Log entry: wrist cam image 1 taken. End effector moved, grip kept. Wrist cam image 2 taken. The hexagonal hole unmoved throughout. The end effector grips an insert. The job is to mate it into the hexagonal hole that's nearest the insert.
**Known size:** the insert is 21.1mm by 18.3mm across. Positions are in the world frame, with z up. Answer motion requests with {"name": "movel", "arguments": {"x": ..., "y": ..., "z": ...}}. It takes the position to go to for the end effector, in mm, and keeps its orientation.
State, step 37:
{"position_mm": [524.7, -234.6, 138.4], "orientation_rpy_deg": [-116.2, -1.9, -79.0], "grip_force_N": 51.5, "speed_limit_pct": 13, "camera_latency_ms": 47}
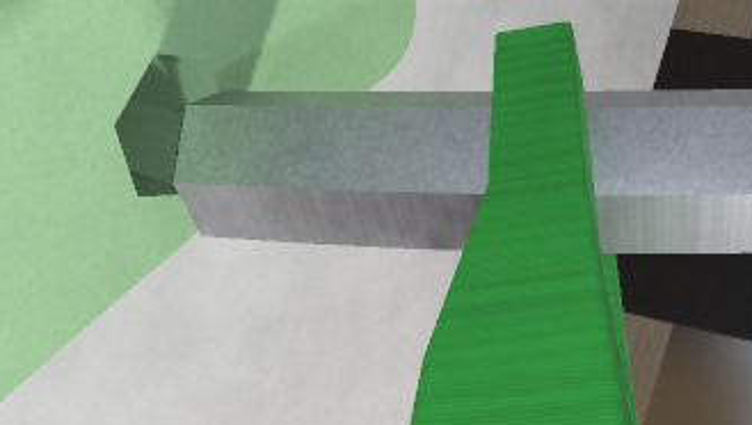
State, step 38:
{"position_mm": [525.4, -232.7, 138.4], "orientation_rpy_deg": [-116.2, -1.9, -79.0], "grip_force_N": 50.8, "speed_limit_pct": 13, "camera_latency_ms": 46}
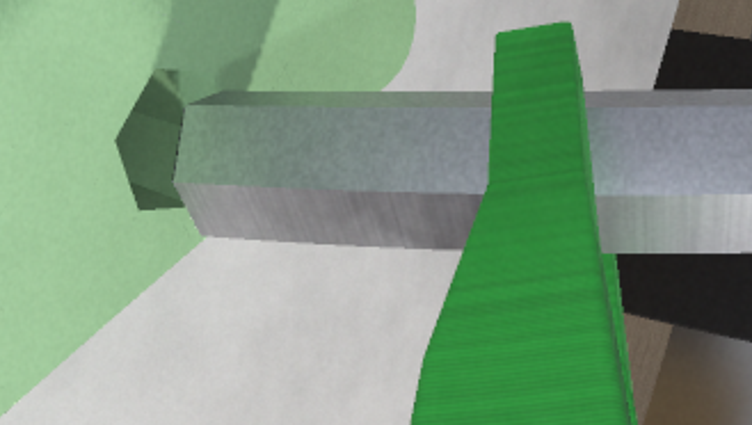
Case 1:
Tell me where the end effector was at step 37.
[524.7, -234.6, 138.4]
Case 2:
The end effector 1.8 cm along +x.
{"name": "movel", "arguments": {"x": 543.4, "y": -232.7, "z": 138.4}}
